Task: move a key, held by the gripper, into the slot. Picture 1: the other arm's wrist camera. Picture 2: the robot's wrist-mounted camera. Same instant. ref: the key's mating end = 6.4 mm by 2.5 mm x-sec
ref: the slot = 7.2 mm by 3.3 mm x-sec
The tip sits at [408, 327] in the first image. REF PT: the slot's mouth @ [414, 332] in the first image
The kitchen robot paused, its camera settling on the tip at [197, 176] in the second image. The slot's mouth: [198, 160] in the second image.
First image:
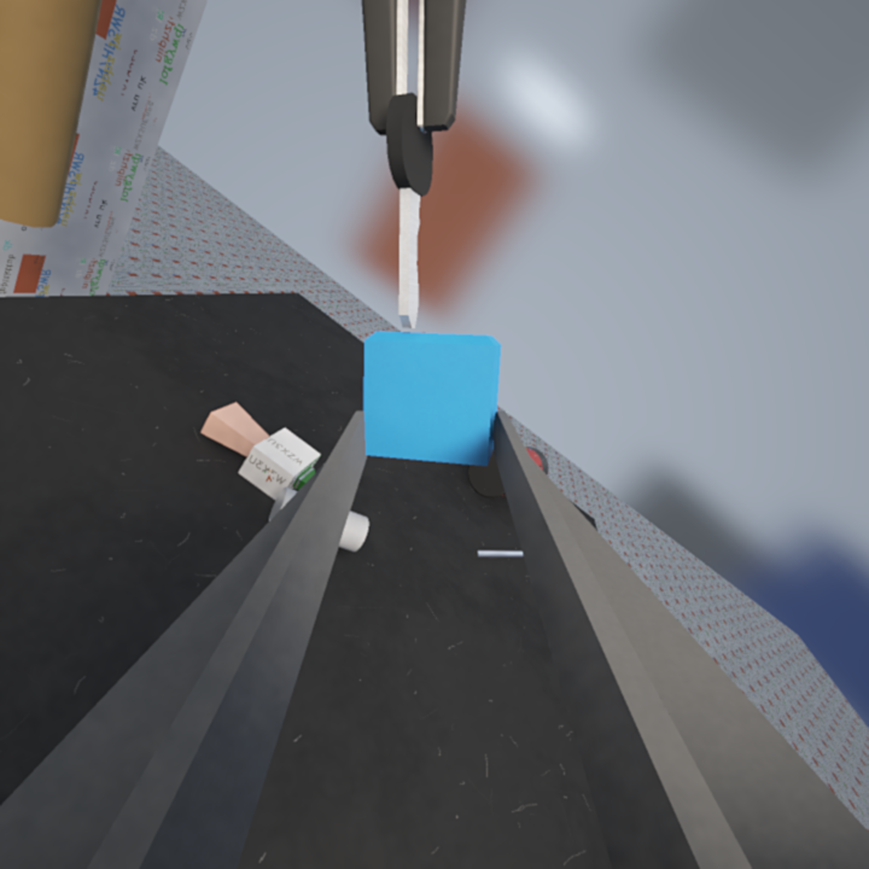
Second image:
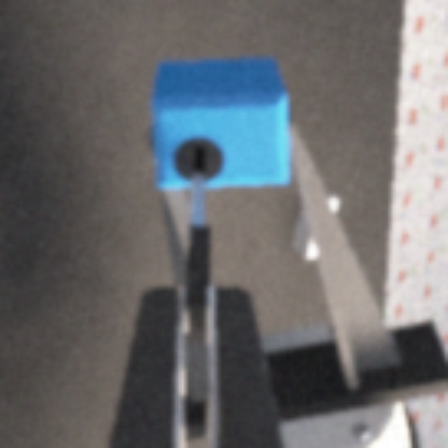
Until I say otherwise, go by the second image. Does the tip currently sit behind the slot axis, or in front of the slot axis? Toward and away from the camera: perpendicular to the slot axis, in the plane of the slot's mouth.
Behind
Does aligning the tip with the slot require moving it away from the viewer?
No
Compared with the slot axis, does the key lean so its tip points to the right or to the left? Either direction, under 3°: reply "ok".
ok
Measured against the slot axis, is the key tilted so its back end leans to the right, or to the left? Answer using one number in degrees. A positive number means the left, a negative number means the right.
-0.2
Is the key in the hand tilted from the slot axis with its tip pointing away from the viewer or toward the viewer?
Toward
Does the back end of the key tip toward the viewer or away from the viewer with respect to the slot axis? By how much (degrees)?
Away, 2.1°
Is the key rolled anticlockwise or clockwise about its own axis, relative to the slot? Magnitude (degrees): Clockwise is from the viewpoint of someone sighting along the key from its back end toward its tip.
Can't tell exactly from this view: probably between 13.0° clockwise and 18.0° anticlockwise. A closer look or another angle would help.
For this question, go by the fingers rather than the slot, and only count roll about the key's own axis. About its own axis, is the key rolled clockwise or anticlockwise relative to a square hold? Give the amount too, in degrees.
Unclear from this view: somewhere between 11.0° clockwise and 20.0° anticlockwise. A closer look or another angle would help.
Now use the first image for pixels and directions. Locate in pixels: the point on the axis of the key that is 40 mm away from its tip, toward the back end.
[411, 144]
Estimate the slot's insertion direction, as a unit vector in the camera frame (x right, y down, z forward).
[-0.04, 0.98, 0.21]
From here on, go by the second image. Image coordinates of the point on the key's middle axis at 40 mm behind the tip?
[196, 284]
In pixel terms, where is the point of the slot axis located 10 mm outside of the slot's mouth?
[198, 180]
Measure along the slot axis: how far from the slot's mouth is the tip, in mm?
1 mm
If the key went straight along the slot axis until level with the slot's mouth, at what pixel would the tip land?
[197, 174]
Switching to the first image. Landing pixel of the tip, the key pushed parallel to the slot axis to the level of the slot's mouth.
[408, 332]
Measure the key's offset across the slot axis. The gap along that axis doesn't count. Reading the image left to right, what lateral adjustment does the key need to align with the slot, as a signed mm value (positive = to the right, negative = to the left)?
+1 mm
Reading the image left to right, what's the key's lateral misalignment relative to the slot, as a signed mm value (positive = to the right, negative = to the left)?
-1 mm
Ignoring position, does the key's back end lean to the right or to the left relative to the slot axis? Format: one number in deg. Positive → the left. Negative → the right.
+0.5
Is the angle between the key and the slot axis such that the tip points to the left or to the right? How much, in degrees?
Right, 0.5°
